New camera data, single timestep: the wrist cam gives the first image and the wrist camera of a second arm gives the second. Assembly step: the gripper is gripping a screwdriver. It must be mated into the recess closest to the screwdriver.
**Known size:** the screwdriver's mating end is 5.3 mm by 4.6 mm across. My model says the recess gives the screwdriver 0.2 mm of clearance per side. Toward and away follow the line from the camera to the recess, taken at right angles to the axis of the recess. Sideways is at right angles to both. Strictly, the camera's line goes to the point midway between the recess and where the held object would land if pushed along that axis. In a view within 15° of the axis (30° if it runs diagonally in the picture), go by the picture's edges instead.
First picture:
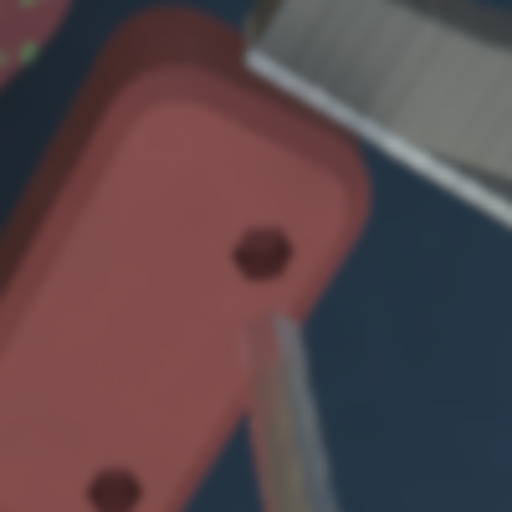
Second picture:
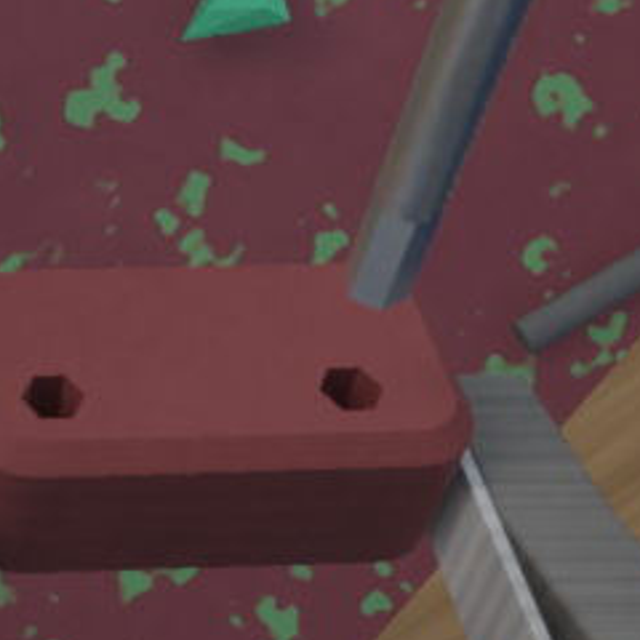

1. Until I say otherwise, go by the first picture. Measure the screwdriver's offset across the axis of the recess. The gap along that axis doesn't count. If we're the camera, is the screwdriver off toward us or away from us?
away from us

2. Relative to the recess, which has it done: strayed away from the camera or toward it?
away

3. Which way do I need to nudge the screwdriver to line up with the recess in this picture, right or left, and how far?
Right, 1 mm

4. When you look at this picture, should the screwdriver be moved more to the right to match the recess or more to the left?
right

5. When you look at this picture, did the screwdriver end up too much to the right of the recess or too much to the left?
left
